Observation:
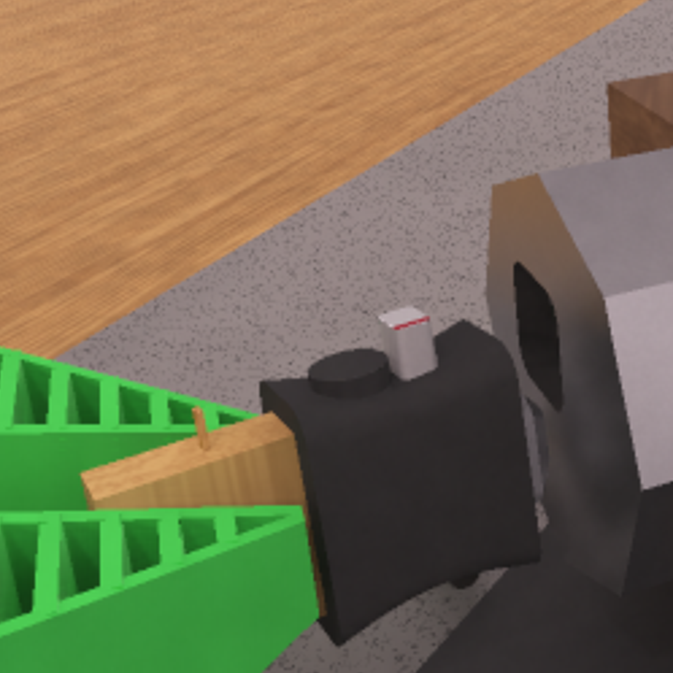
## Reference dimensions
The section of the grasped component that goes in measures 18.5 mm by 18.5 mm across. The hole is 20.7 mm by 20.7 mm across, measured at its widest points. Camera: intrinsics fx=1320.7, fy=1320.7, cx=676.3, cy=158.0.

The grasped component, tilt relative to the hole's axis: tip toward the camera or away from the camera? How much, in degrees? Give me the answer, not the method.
away, 7 degrees
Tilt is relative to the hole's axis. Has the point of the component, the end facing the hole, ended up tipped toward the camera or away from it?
Away from it
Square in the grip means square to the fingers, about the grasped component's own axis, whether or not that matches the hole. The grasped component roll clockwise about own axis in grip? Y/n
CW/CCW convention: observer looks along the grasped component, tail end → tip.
no
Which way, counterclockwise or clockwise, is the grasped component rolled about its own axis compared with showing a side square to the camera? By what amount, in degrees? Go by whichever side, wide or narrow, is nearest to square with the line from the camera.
clockwise, 27 degrees
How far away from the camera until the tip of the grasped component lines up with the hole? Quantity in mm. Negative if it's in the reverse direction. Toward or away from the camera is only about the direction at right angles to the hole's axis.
-7.9
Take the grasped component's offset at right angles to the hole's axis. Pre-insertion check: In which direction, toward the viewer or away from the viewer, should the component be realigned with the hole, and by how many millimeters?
Toward the viewer, 7.9 mm
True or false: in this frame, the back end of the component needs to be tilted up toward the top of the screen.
True
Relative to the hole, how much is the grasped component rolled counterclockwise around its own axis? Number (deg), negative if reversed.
6
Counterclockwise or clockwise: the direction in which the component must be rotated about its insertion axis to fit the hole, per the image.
clockwise
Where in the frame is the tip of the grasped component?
[531, 428]
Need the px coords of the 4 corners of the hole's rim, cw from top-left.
[511, 252], [556, 301], [564, 422], [520, 365]
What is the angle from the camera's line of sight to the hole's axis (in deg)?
74 degrees
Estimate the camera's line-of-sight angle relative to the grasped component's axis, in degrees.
68 degrees
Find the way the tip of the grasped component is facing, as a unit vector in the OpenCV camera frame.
[0.83, -0.22, 0.52]
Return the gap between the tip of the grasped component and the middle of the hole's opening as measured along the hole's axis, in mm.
2.3 mm
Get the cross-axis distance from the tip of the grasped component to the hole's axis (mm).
16.1 mm
